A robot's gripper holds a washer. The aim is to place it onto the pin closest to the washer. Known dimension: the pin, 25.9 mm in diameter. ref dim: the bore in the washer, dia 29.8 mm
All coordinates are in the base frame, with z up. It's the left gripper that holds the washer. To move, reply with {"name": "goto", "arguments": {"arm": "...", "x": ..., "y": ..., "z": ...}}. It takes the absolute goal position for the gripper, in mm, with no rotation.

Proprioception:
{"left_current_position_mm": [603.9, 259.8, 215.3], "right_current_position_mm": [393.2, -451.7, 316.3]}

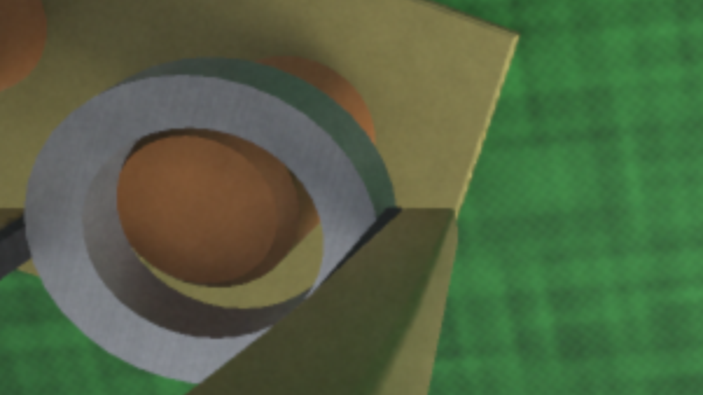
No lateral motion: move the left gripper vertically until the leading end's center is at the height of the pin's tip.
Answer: {"name": "goto", "arguments": {"arm": "left", "x": 603.9, "y": 259.8, "z": 214.1}}
